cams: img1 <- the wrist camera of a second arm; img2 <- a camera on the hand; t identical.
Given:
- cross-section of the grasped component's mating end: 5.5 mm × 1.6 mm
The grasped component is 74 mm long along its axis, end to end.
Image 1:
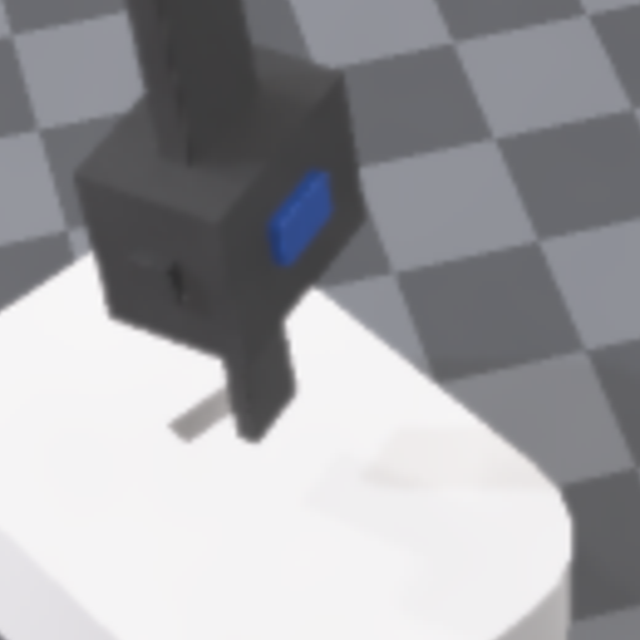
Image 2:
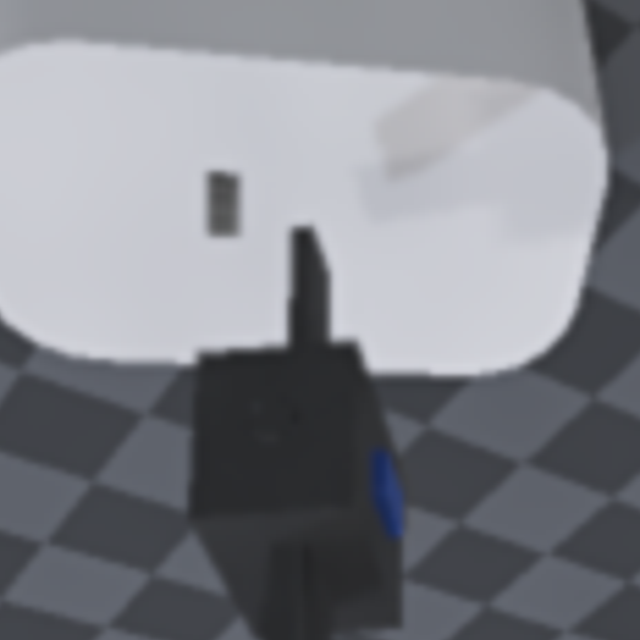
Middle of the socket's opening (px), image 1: (210,411)
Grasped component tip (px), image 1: (268,416)
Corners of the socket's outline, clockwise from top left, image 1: (165,425), (232,378), (255,397), (187,445)
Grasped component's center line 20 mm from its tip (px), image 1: (226,204)
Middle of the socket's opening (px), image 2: (223,205)
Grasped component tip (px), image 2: (312,251)
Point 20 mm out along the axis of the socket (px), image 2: (239,433)
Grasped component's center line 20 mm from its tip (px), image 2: (304,487)
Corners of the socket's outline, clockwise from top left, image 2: (206,170), (241,173), (240,238), (206,236)
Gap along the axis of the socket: 0.0043 m
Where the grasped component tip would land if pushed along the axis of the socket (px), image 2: (308,206)
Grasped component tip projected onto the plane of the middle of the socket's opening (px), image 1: (271,455)
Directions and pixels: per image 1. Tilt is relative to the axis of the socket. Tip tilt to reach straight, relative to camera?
3° away from the camera.
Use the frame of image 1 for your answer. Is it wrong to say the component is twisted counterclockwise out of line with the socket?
No
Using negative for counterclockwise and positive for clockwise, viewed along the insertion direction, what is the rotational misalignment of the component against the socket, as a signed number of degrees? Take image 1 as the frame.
-17°
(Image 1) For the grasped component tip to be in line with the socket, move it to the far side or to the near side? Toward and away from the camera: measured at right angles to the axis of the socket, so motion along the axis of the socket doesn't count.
Far side
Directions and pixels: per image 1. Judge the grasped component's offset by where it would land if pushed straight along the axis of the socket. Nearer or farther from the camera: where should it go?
farther
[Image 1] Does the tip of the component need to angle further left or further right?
Further left
